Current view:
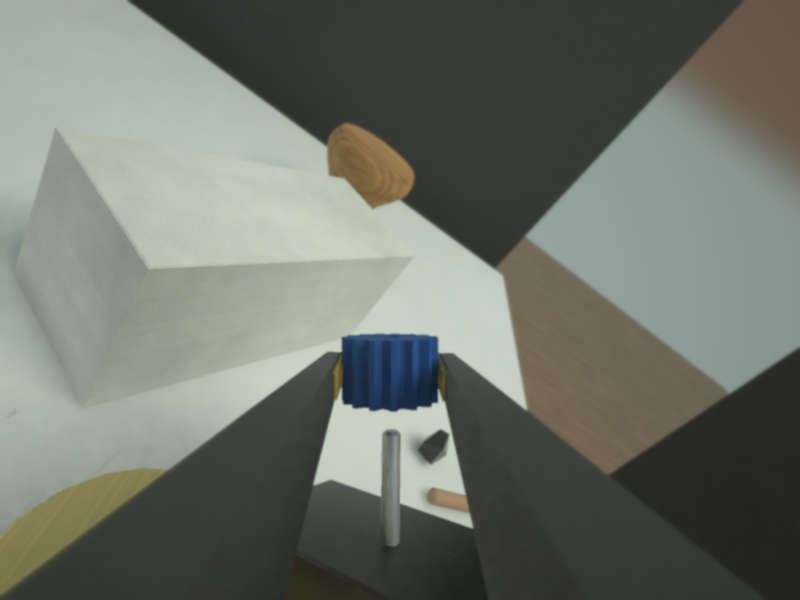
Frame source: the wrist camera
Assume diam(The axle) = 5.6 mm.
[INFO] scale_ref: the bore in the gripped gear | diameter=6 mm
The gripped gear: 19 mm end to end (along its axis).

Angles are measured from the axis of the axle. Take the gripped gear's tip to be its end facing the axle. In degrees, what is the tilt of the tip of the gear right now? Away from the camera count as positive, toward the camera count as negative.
+2°
